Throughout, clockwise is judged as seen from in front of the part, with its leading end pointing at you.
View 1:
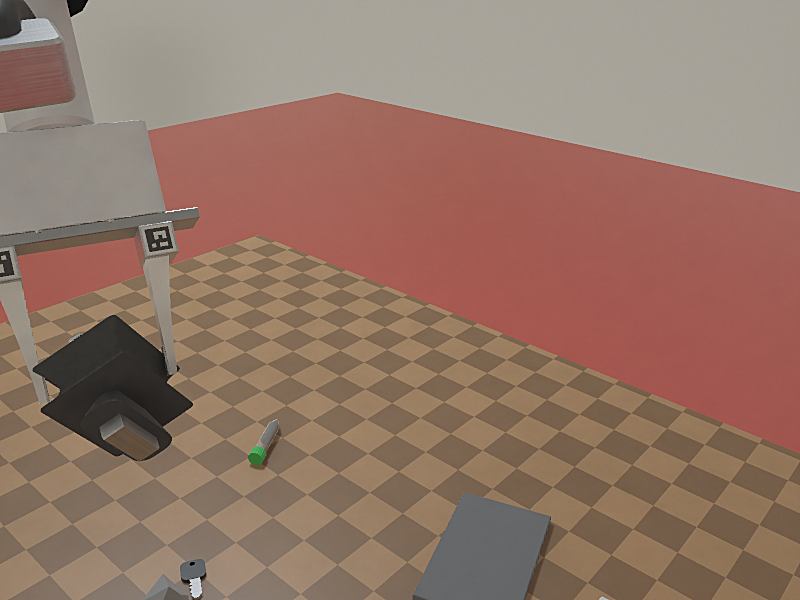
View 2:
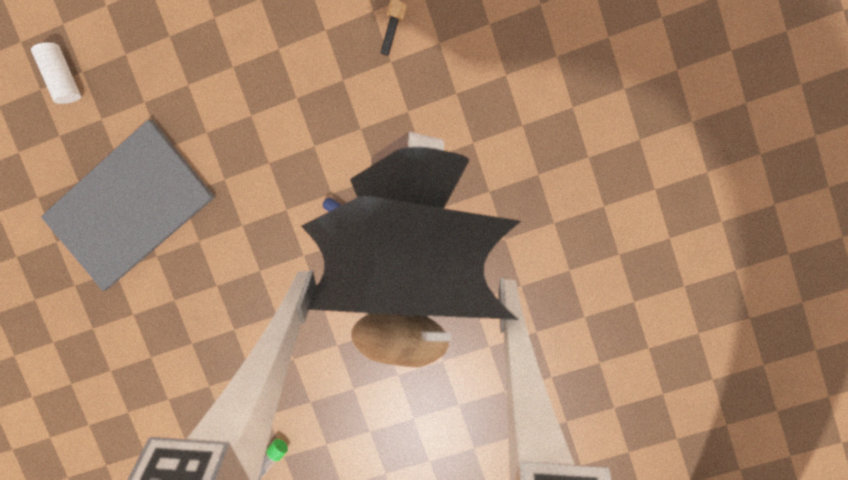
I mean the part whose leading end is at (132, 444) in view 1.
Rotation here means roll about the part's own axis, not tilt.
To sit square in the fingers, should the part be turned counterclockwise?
no

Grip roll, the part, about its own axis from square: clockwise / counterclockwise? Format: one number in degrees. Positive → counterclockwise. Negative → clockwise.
32
